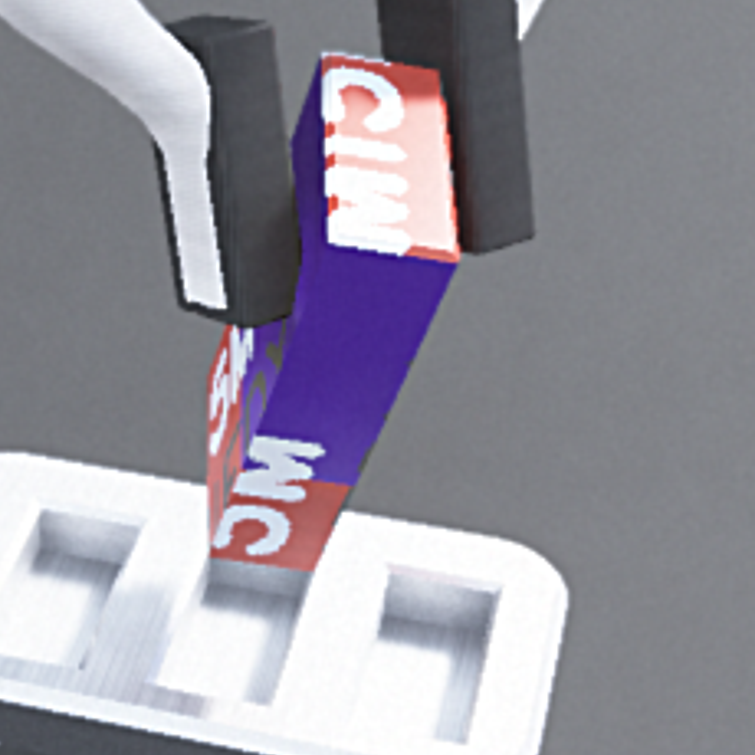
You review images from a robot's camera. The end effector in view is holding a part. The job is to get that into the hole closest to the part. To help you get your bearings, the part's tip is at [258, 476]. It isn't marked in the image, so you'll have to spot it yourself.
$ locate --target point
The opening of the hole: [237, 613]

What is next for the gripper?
Tilt the part's top 11.6° left and 11.4° to the far side, pivoting on its lower end. Turn it 15.4° clockwise, as seen from its top. Move the part 1.4 mm left and 6.2 mm to the near side. Then slide it straight in.
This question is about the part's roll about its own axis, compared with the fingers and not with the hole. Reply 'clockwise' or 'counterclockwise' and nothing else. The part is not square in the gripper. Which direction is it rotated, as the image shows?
clockwise
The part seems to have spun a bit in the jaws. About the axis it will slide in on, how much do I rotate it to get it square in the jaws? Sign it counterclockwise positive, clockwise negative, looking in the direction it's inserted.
30.1°
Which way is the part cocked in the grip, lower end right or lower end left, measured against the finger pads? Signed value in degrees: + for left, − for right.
+3.1
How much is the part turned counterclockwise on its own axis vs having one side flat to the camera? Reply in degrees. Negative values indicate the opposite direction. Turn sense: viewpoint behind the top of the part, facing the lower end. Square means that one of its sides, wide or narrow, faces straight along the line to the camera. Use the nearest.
+17.3
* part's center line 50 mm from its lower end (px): [376, 183]
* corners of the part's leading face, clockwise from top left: [212, 387], [302, 401], [307, 570], [212, 556]
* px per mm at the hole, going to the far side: 5.1
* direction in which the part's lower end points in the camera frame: [-0.17, 0.54, 0.82]
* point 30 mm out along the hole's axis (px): [250, 427]
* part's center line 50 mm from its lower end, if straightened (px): [286, 116]
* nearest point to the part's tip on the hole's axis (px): [245, 506]
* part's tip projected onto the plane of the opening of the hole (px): [250, 583]
